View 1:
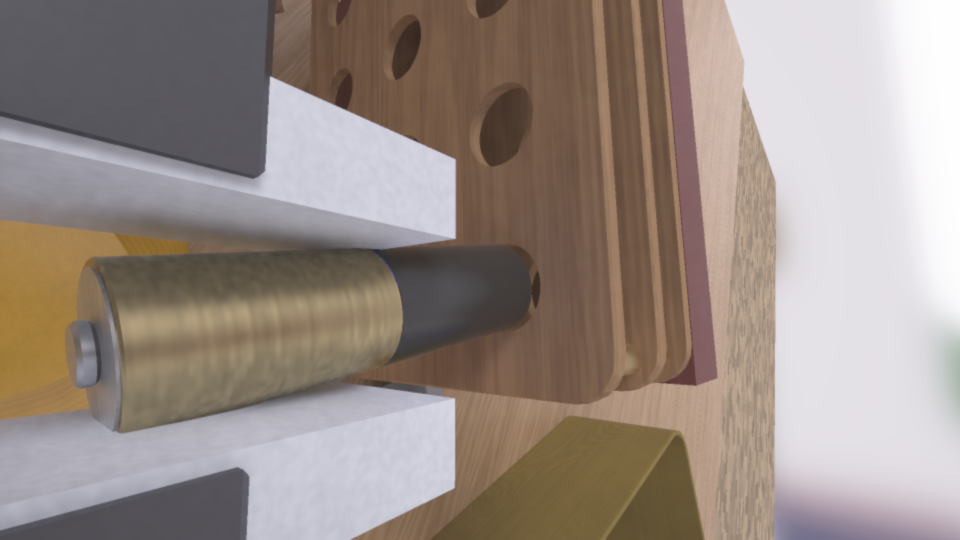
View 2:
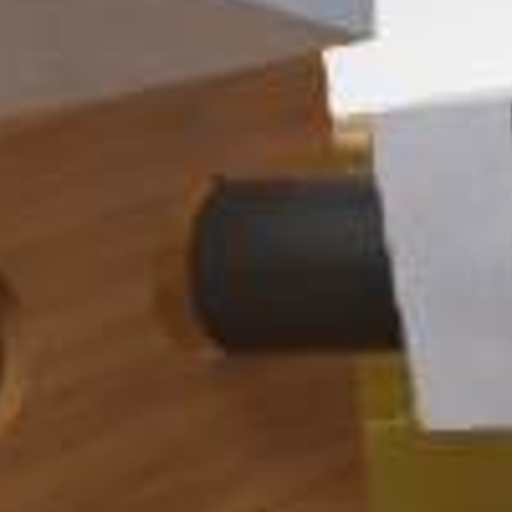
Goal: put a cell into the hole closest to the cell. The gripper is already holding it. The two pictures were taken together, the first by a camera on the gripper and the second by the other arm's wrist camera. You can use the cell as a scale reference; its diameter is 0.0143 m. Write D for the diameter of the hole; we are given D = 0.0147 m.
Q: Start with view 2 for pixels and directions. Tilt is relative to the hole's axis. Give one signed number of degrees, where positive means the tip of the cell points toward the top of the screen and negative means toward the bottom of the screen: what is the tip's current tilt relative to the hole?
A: -6
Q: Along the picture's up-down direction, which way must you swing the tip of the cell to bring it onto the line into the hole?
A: Upward
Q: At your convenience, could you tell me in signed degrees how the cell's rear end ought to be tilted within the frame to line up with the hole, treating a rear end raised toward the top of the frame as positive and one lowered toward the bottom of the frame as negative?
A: -6°
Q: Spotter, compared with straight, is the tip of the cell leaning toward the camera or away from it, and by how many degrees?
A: Toward the camera, 7°
